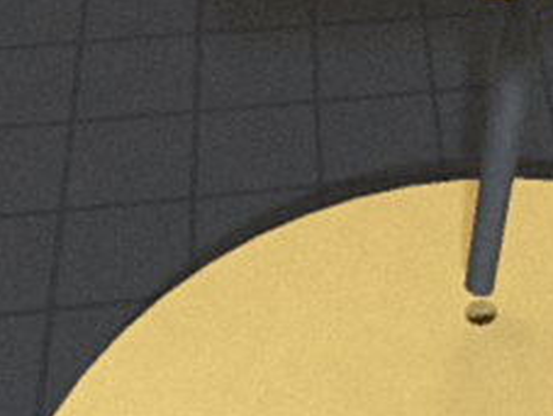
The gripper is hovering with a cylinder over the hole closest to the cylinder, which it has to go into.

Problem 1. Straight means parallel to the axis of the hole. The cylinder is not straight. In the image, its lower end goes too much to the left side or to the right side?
left
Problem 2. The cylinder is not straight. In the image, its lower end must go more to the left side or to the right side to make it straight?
right
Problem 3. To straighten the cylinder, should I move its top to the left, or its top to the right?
Top to the left
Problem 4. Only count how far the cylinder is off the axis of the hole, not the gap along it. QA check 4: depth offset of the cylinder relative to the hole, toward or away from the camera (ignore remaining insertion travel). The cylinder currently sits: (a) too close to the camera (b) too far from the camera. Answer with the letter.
a
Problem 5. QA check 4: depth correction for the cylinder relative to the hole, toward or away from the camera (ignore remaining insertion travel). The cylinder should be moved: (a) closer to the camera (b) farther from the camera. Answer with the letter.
b
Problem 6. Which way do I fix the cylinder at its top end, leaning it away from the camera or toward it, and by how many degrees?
Toward the camera, 8°
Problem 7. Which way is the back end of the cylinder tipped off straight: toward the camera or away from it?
The back end is tipped away from the camera.
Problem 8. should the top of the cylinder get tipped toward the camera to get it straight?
yes
